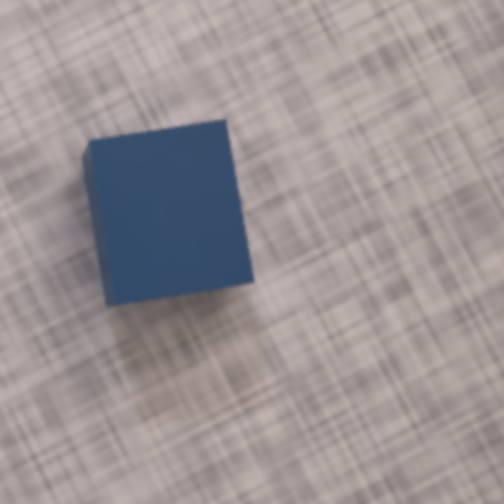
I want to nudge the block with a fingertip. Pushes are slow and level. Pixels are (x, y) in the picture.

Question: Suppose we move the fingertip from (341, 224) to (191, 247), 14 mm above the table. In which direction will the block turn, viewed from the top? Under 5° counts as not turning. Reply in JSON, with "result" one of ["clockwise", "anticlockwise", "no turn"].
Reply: {"result": "clockwise"}
